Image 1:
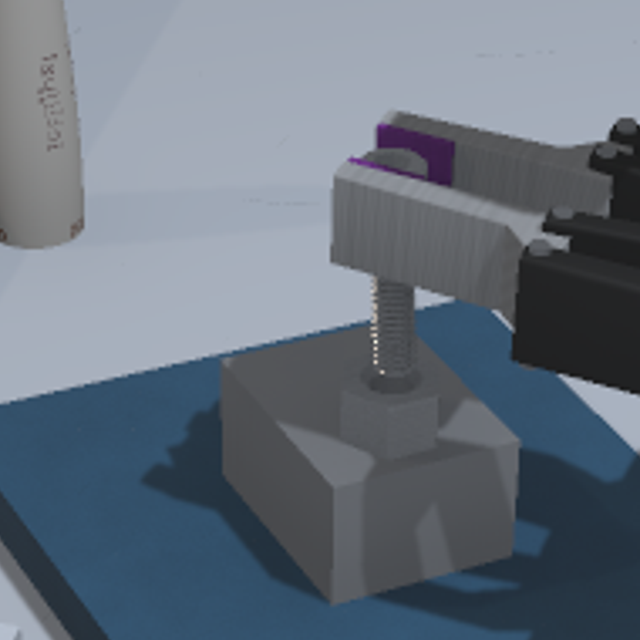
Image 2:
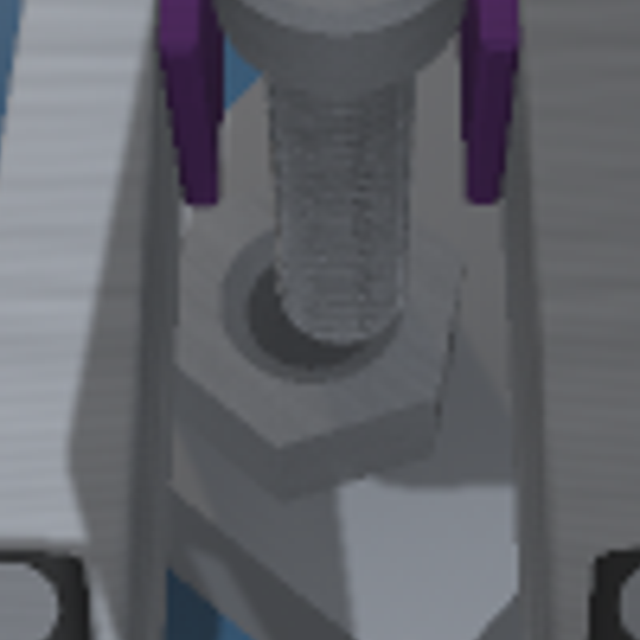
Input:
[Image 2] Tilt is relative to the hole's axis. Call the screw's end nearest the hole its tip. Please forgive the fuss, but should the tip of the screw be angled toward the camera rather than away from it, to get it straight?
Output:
No
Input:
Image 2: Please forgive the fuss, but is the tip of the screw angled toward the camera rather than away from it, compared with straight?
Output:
Yes
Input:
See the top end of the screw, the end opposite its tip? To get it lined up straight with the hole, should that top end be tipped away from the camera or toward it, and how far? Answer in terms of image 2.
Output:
Toward the camera, 2 degrees.
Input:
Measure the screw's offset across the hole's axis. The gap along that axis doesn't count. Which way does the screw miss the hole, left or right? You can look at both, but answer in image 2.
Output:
right
